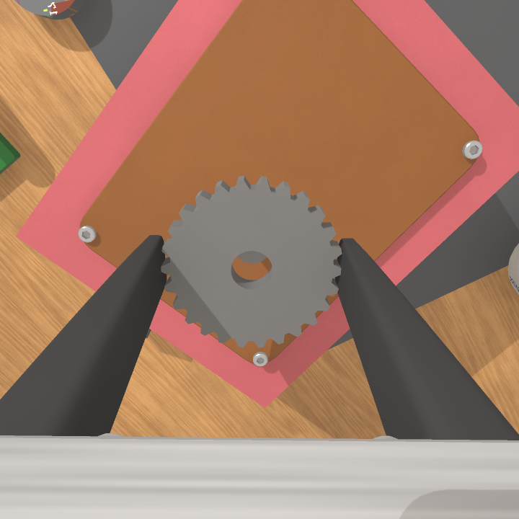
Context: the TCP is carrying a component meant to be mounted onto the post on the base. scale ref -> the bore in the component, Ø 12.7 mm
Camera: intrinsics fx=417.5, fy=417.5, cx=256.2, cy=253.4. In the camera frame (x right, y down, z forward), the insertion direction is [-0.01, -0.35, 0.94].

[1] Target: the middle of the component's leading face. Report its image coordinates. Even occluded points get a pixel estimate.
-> (252, 261)
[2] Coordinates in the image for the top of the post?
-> (252, 247)
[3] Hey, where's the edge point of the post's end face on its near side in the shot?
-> (252, 230)
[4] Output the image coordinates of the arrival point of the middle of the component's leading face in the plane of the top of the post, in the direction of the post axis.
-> (252, 247)
